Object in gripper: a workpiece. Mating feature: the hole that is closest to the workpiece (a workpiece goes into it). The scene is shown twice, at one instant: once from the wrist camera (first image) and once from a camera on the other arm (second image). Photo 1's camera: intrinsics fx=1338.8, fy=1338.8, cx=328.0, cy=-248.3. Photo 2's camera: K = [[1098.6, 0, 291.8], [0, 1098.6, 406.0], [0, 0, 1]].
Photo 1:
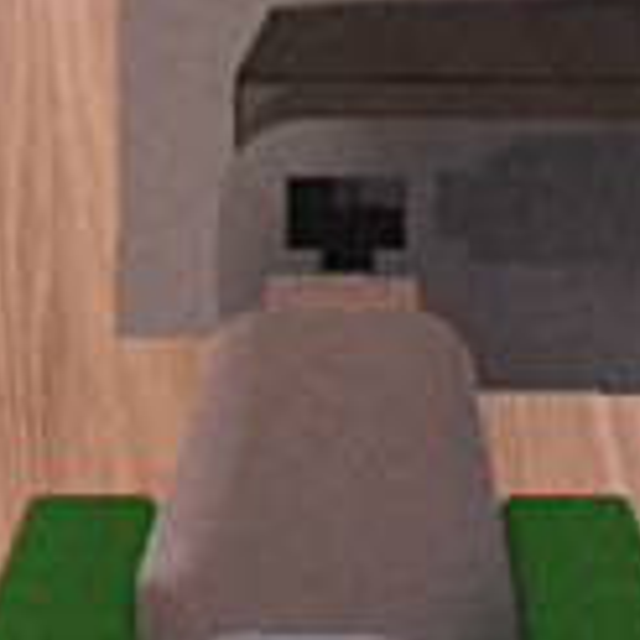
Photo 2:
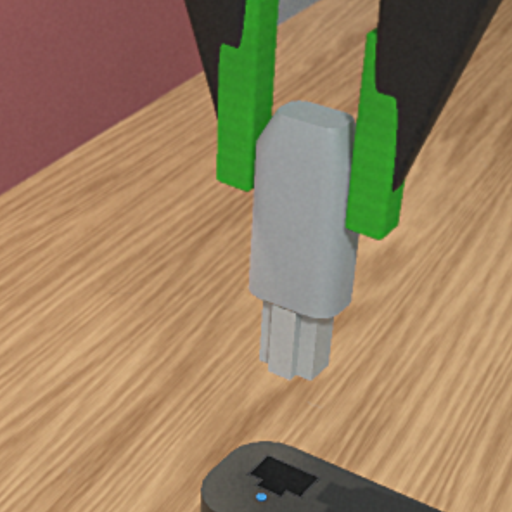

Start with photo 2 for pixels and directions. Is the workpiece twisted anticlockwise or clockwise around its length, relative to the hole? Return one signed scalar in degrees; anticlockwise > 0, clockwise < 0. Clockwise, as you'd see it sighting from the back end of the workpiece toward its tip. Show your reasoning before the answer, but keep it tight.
Across its tip, its midline runs from x=268, y=353 to x=320, y=374
Matched to the hole, that would run from x=268, y=353 to x=320, y=374
So it's rolled about 0°
=> 0
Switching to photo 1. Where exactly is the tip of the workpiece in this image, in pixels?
x=343, y=317
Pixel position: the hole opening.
x=346, y=213
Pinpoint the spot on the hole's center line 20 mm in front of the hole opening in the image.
x=342, y=279
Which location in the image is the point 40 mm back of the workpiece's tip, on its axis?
x=327, y=603
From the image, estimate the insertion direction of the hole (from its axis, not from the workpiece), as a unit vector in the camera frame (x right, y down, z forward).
[0.03, 0.06, 1.00]
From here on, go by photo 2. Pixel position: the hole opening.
x=283, y=475
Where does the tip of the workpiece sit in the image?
x=293, y=363
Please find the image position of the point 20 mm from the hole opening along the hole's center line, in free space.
x=290, y=397
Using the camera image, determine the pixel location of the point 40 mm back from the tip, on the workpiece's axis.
x=310, y=169
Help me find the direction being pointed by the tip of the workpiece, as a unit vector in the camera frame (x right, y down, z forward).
[-0.07, 0.80, 0.59]
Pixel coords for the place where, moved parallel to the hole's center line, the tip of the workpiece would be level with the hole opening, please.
x=284, y=476
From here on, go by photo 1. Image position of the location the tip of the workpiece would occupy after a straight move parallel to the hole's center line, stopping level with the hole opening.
x=348, y=216
